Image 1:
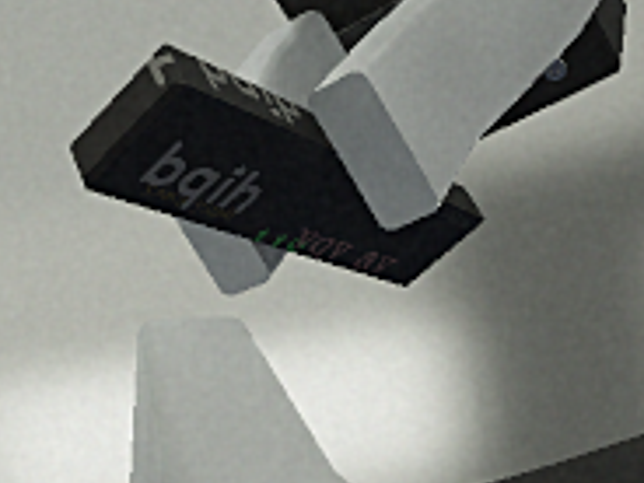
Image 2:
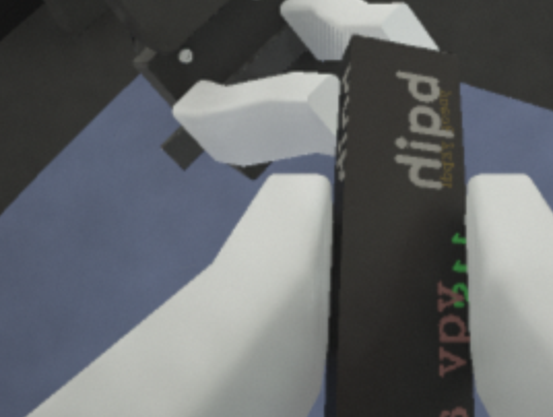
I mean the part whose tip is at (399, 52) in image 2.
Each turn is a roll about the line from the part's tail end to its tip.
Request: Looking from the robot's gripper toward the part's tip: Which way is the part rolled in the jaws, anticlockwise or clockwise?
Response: clockwise
